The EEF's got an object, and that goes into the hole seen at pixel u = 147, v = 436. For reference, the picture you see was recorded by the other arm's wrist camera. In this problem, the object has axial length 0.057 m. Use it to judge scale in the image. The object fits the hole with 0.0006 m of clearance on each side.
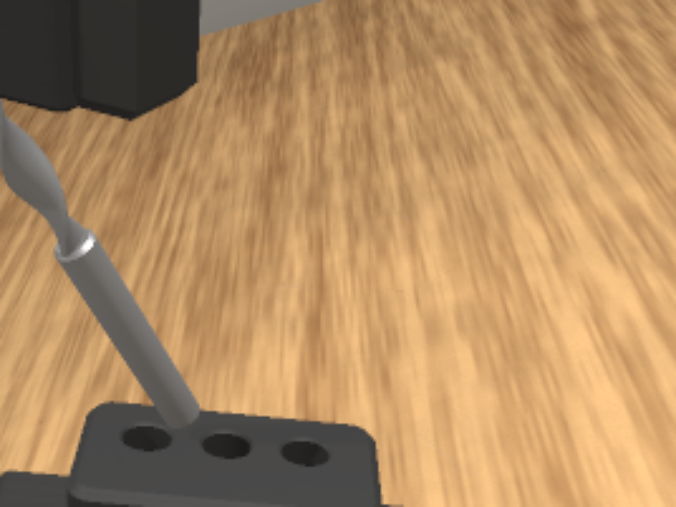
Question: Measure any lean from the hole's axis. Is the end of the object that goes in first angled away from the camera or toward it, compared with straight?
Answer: away
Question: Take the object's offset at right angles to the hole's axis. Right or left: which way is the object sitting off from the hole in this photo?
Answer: right
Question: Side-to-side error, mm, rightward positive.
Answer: 4.1 mm
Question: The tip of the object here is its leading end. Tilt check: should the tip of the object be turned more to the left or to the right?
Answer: left
